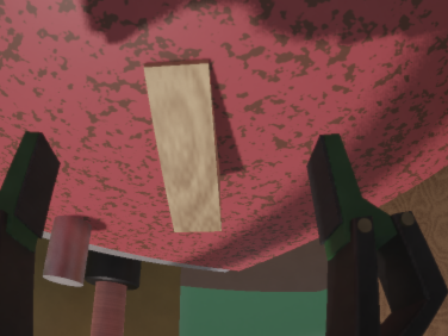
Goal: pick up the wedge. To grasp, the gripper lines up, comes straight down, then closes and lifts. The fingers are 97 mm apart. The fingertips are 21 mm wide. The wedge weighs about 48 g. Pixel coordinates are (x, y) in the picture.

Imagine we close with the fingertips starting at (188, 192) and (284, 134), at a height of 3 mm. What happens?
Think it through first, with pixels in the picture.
Way in: clear.
The fingers overlap it by 40 mm from their tips.
They meet a corner or a slope.
That's too steep for friction to hold.
Answer: It slips out as the fingers close.
